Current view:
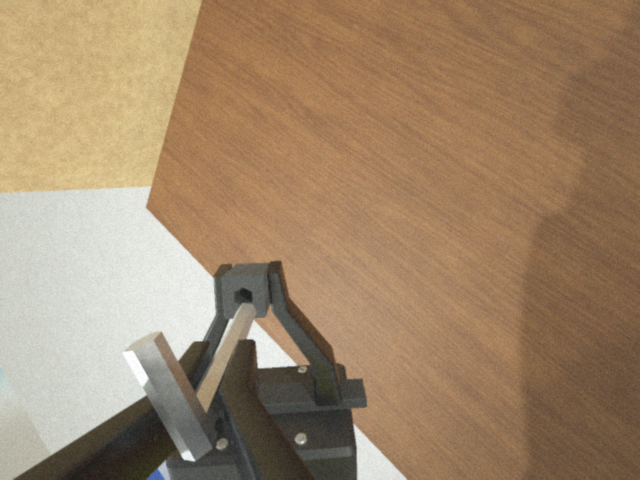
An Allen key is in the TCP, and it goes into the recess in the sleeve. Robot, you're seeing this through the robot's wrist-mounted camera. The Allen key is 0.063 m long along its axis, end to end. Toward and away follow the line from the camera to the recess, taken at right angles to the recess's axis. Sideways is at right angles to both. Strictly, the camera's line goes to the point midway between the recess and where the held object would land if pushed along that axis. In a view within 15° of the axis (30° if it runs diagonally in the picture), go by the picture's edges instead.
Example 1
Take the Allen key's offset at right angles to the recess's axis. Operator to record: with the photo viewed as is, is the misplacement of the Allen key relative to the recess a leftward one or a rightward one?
Rightward

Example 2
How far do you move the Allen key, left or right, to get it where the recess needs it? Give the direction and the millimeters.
3.7 mm left

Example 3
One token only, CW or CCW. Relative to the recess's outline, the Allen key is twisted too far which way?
CCW

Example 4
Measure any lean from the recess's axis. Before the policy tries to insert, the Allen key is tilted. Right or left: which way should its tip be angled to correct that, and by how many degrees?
Right, 2 degrees

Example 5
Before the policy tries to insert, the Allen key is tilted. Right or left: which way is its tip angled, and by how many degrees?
Left, 2 degrees

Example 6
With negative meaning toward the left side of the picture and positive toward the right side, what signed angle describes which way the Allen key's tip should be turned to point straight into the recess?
+2°

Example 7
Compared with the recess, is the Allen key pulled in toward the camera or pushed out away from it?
Pushed out

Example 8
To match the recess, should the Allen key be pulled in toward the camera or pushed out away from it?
Pulled in

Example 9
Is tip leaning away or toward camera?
toward

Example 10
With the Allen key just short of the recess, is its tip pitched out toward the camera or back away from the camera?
Out toward the camera
